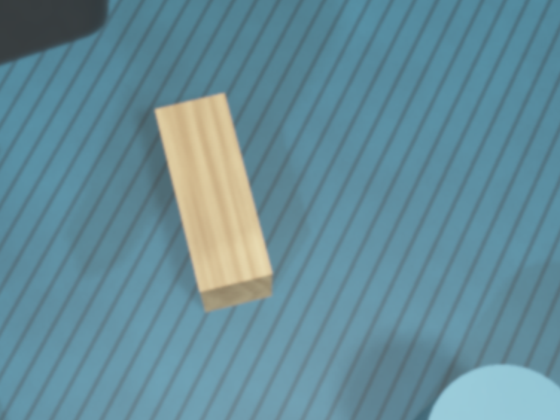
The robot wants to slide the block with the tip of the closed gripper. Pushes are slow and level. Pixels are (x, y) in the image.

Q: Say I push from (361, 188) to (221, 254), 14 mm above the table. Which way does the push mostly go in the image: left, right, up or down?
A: left

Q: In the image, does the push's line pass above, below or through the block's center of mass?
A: Below it

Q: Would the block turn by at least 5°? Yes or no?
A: Yes
